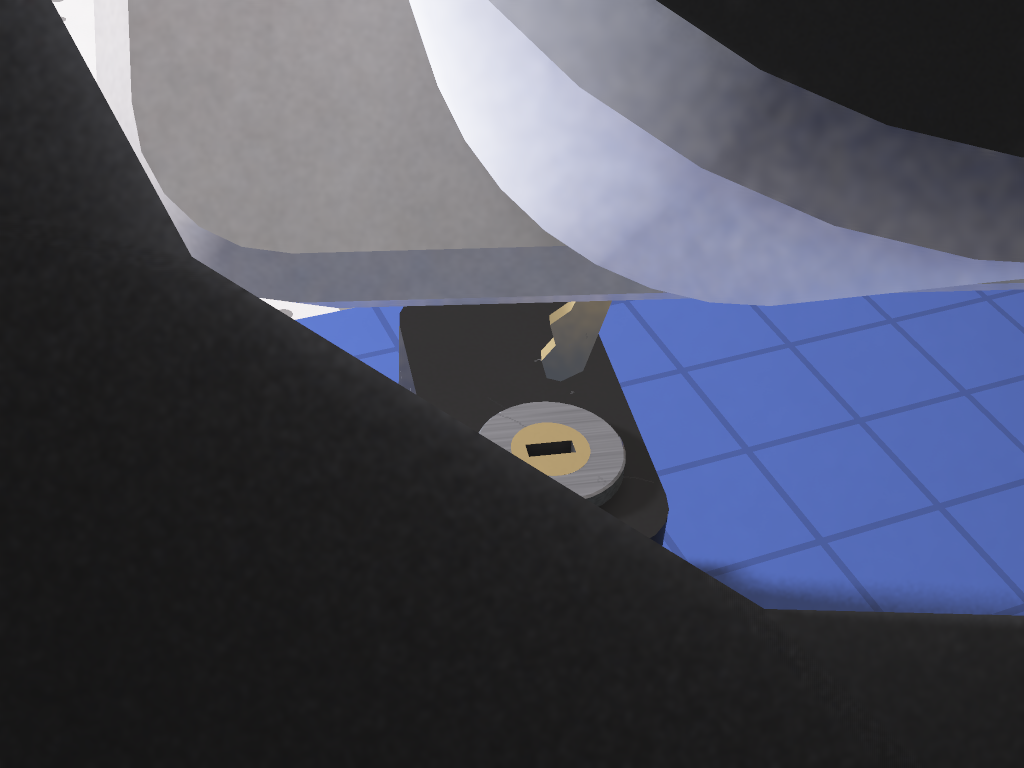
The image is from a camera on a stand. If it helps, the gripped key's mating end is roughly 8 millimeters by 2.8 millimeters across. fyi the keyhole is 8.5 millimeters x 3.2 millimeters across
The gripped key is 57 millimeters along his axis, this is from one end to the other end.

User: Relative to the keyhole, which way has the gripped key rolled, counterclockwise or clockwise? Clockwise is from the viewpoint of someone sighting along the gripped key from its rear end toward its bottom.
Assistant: Clockwise
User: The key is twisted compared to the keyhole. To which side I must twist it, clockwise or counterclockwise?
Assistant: Counterclockwise
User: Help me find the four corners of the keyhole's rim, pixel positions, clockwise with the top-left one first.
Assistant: [525, 444], [571, 440], [576, 452], [529, 457]
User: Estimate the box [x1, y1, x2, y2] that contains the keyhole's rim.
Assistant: [525, 440, 576, 457]
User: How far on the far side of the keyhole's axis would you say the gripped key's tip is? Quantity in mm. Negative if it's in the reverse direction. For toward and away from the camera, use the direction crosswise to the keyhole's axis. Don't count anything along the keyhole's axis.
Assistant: -6.1
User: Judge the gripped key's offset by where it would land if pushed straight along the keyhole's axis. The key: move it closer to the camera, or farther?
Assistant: Farther
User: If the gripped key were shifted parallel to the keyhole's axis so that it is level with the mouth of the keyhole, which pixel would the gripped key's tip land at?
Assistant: [543, 471]
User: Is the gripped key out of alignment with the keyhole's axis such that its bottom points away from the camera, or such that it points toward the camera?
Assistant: Toward
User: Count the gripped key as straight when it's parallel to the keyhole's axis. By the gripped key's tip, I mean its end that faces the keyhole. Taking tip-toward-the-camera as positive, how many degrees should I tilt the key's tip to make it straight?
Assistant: -5 degrees
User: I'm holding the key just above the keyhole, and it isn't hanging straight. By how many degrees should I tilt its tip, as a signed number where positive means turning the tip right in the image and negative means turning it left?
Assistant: 14°
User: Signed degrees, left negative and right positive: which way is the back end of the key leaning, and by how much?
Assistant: +14°
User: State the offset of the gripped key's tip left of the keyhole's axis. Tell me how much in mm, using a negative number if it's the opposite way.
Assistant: 0.8
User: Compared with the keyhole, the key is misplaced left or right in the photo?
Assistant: Left
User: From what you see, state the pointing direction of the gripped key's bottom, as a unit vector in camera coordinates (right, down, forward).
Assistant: [-0.30, 0.78, 0.55]
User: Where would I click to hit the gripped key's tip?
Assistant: [553, 374]
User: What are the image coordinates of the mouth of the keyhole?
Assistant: [550, 448]
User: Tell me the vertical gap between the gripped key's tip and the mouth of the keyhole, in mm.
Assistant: 21.4 mm
